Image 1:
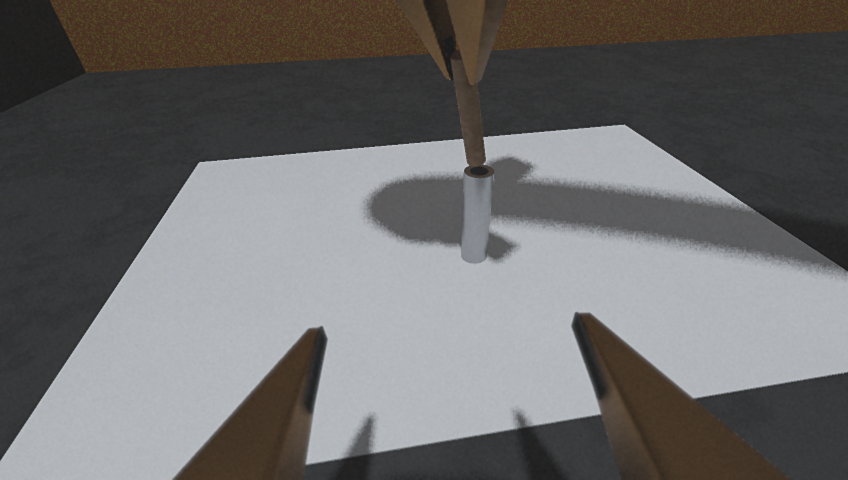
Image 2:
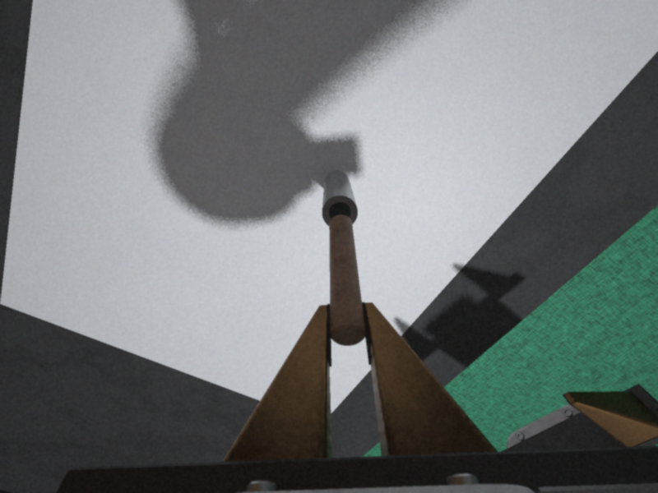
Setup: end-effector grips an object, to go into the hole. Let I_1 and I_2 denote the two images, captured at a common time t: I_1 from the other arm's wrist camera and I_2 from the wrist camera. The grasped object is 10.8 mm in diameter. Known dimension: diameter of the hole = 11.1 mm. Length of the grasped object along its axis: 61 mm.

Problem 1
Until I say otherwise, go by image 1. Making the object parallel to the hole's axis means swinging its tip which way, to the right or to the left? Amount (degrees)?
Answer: Left, 9°

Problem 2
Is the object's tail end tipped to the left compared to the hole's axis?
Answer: Yes

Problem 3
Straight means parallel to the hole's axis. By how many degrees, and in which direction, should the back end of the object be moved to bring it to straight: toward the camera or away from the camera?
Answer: 10°, away from the camera

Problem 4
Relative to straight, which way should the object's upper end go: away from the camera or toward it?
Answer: Its upper end should go away from the camera.

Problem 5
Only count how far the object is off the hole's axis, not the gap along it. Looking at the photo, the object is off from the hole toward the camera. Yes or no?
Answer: Yes
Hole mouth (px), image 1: (479, 171)
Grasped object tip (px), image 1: (476, 161)
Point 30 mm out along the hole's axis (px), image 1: (482, 120)
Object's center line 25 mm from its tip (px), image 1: (471, 122)
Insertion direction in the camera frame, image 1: [0.03, 0.80, 0.60]
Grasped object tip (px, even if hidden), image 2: (340, 223)
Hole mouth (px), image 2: (339, 213)
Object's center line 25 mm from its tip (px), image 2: (343, 259)
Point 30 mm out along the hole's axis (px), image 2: (342, 237)
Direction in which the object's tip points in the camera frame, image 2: [-0.01, -0.63, 0.78]
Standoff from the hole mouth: 7.0 mm
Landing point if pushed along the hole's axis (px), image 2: (340, 218)
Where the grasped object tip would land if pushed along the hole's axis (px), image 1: (475, 172)
